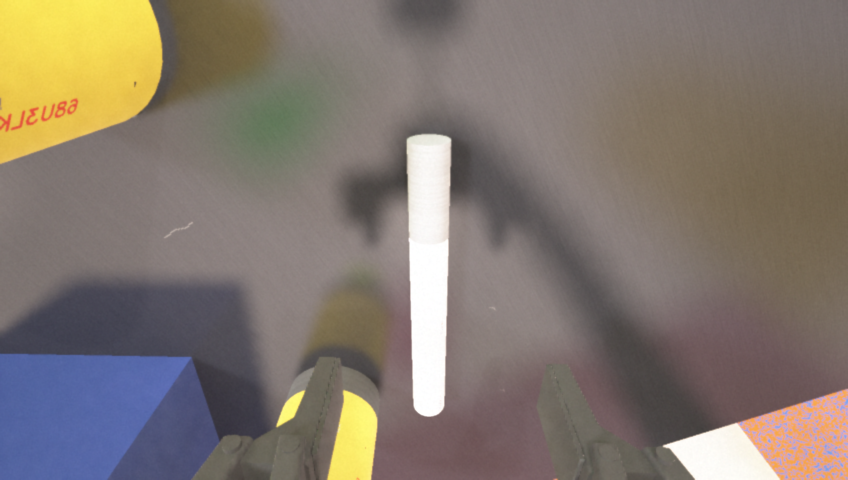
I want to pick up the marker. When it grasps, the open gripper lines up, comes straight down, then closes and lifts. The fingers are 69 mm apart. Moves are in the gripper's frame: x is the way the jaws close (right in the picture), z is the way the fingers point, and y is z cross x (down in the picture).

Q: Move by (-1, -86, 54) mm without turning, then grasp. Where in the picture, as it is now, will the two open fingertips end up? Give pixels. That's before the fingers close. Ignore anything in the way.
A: (353, 95) and (543, 102)

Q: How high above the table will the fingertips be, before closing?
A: 3 mm

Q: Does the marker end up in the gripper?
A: No
